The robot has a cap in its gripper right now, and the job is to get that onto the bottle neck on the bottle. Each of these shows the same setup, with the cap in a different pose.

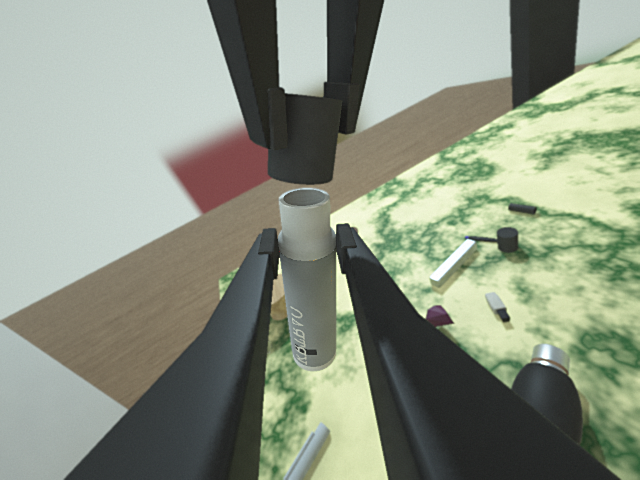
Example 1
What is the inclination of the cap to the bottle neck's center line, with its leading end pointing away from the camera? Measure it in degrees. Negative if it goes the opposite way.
-5

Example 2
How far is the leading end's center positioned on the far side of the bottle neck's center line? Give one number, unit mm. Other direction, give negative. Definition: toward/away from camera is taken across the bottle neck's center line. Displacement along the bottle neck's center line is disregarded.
1

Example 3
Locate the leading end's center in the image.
[300, 176]

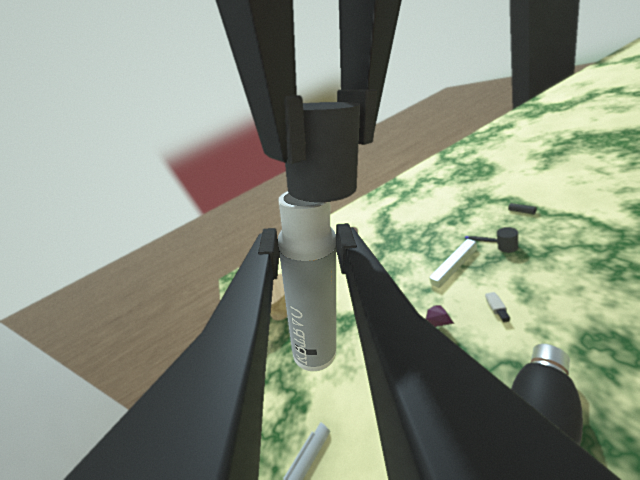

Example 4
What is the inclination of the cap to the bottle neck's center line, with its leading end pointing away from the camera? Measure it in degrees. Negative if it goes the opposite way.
0

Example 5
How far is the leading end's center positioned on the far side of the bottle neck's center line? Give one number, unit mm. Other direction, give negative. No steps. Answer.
-6

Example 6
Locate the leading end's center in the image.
[322, 188]

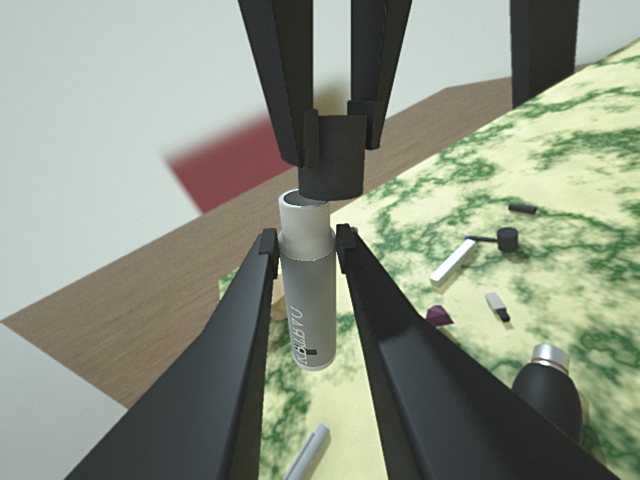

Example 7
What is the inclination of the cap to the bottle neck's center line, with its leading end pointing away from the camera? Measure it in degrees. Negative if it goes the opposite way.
-8

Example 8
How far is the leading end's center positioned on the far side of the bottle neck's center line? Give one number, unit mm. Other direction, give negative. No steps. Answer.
0

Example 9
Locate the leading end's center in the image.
[330, 192]

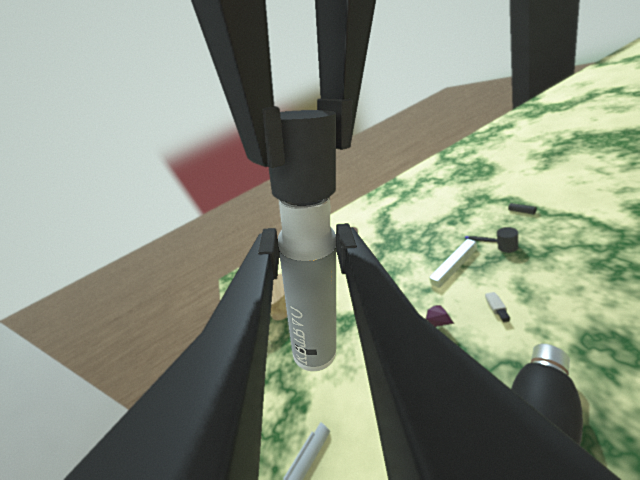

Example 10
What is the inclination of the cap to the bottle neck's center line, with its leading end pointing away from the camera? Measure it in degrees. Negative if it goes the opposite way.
0

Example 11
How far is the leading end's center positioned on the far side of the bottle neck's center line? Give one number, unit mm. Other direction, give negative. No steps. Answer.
0

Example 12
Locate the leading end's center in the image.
[303, 190]

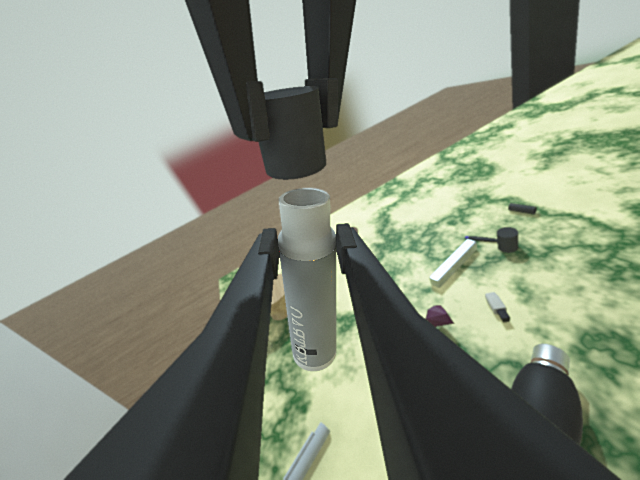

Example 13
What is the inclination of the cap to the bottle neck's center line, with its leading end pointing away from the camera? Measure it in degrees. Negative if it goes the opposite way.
4

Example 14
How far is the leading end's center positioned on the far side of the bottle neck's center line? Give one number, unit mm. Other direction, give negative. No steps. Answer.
9

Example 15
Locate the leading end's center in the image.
[296, 167]

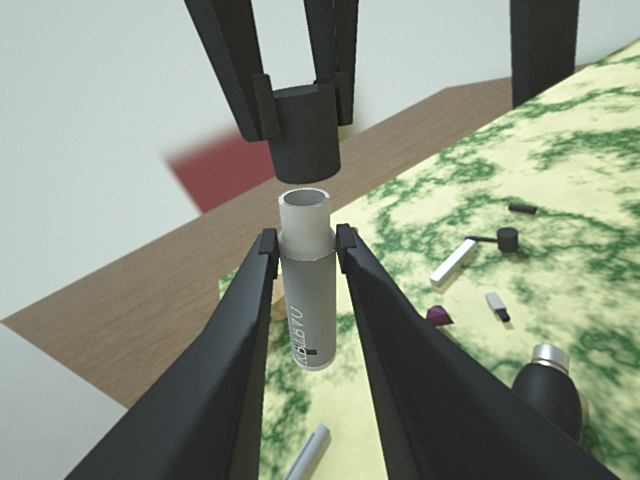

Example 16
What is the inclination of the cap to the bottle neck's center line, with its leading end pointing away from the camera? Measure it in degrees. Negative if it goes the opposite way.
4

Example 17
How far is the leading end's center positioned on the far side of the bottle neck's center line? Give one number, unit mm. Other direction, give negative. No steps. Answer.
1

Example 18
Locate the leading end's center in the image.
[308, 170]

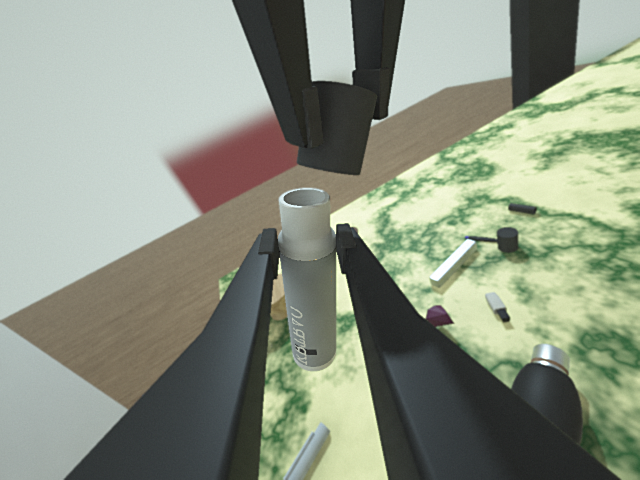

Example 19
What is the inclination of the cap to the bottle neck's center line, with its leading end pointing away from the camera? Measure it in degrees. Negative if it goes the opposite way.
-12

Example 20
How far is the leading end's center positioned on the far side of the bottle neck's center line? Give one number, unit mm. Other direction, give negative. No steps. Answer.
3

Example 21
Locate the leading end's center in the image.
[328, 168]

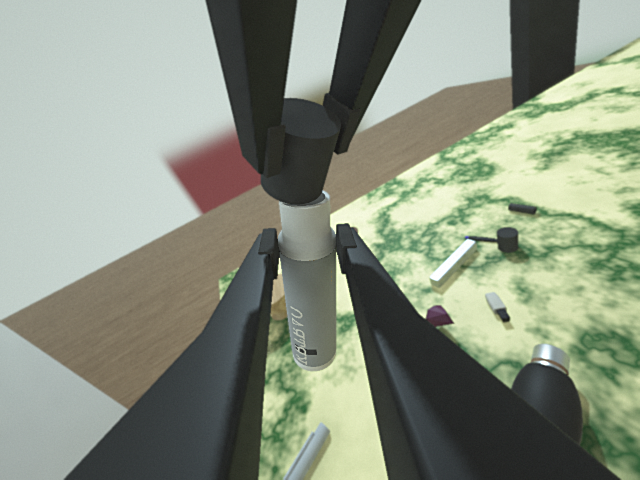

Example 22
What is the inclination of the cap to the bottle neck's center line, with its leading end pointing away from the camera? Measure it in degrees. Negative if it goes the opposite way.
21

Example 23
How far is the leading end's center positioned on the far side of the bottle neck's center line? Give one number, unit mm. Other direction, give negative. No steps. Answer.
3

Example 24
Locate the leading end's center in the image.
[292, 182]
